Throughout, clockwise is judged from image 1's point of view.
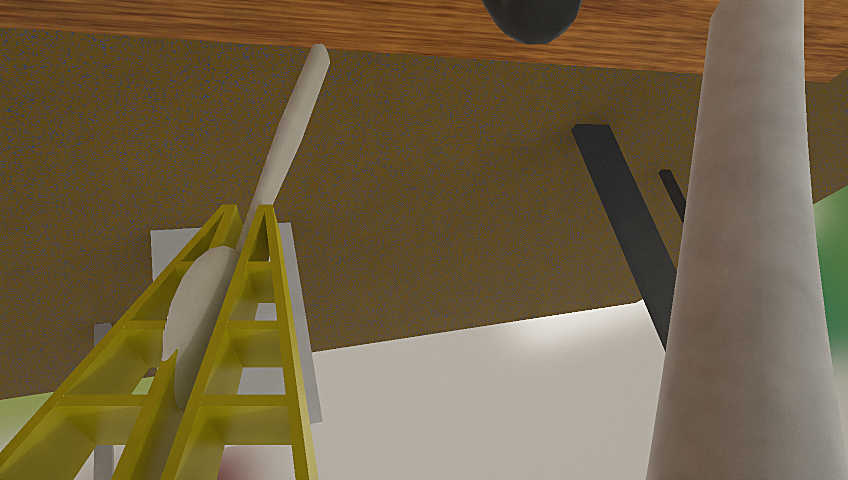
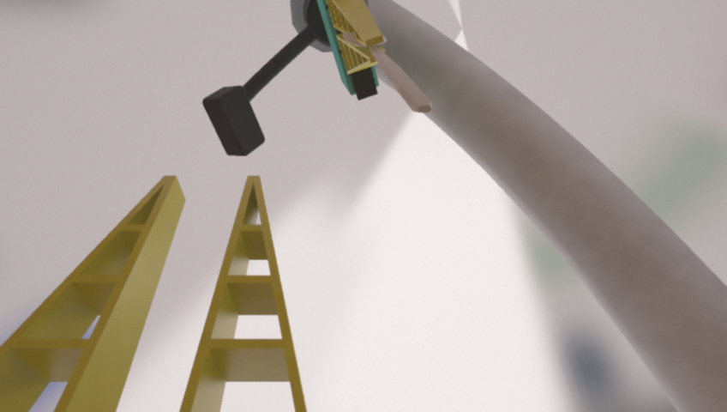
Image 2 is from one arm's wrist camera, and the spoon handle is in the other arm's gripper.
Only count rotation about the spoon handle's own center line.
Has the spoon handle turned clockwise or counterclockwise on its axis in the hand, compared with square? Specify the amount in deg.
counterclockwise, 17°
